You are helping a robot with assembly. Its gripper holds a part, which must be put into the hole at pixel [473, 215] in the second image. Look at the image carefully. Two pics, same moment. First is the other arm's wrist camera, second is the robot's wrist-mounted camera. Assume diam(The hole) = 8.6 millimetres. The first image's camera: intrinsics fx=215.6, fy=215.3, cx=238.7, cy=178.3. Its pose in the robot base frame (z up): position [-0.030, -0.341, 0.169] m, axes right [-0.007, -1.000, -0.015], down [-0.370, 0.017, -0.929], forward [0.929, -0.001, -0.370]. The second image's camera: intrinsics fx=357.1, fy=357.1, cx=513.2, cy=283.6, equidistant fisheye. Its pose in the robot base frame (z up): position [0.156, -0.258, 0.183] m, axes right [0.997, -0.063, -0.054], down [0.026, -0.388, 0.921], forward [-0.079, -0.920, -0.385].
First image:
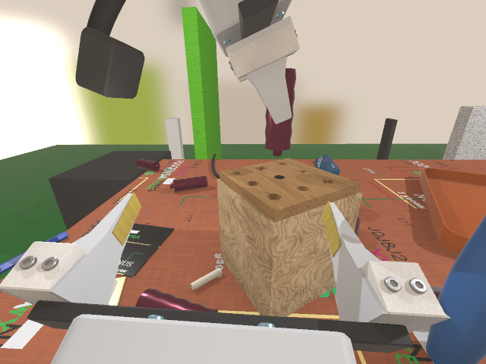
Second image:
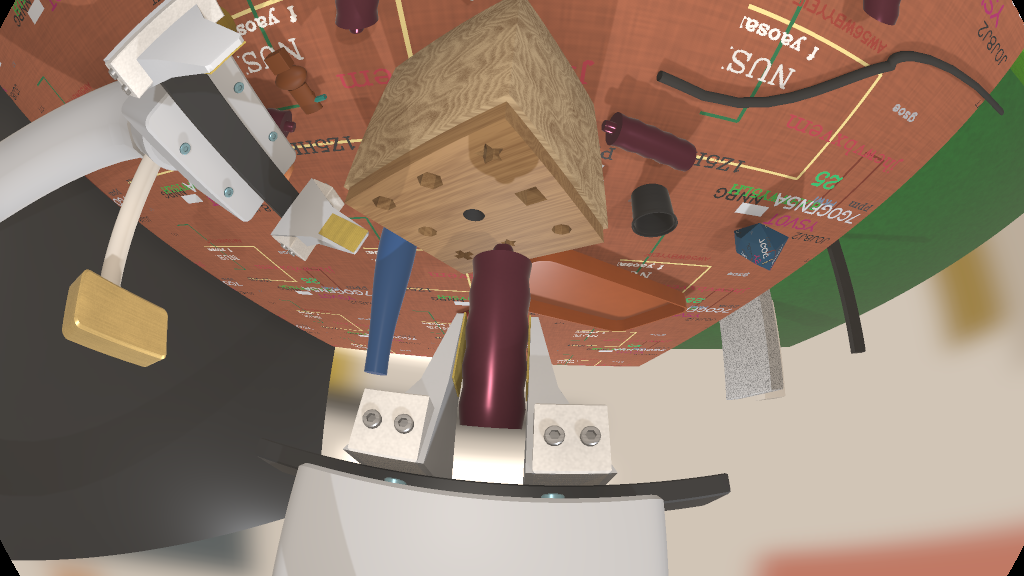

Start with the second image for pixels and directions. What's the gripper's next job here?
Shift the part 12 mm to the left and 3 mm further from the camera. Then slide it straight in.
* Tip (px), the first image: (277, 155)
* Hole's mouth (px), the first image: (279, 177)
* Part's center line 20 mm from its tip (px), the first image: (278, 130)
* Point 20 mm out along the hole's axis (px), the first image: (280, 152)
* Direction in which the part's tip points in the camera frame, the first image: [0.02, 0.93, 0.37]
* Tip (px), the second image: (503, 247)
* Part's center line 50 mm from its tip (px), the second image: (493, 386)
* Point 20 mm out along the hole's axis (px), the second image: (468, 261)
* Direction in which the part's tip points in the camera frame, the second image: [0.05, -0.92, 0.38]
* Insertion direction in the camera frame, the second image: [0.05, -0.92, 0.38]
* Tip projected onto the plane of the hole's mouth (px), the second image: (506, 214)
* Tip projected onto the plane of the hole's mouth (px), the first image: (276, 171)
